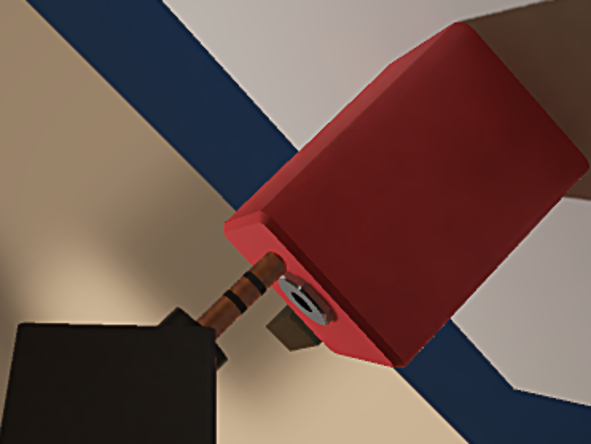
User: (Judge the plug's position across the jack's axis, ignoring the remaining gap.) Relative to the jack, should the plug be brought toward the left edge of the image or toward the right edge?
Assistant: It should be brought toward the right edge.

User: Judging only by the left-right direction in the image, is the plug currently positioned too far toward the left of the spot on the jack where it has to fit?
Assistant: Yes

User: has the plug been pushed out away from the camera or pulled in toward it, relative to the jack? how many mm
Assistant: pulled in toward the camera, 10 mm

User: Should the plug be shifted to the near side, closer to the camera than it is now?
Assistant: No
